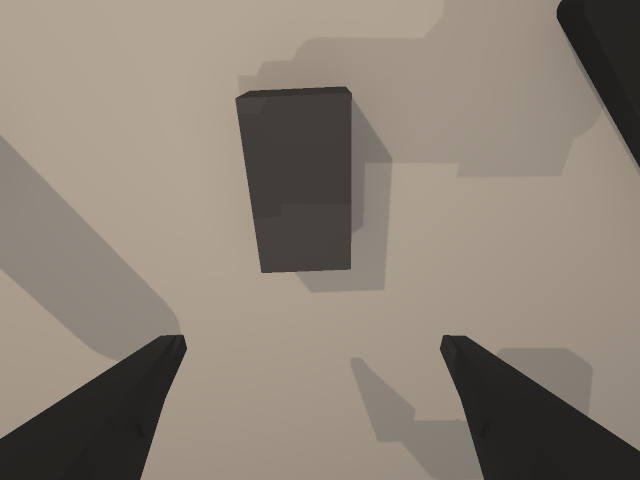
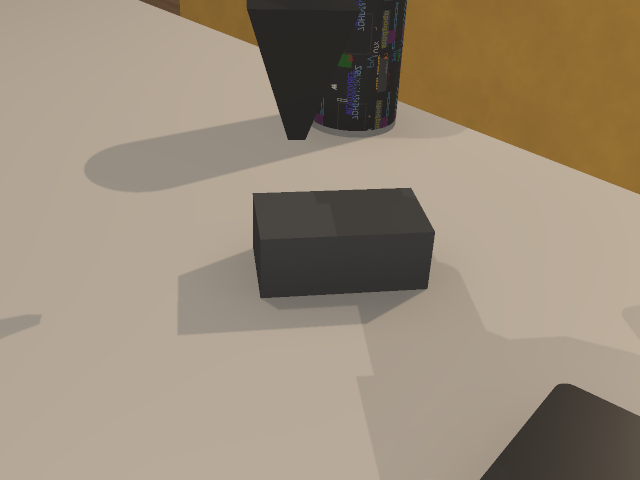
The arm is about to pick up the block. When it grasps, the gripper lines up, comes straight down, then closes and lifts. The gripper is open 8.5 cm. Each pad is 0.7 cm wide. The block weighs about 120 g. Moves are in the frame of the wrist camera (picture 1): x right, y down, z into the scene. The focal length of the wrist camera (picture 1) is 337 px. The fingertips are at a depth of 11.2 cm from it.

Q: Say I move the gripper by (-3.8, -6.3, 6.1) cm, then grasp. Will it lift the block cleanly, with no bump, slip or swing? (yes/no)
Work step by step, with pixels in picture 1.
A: Open fingertips: (158, 183) and (324, 184)
Their height above the table: 1.2 cm
Way in: a finger hits the block at (329, 205).
Answer: no
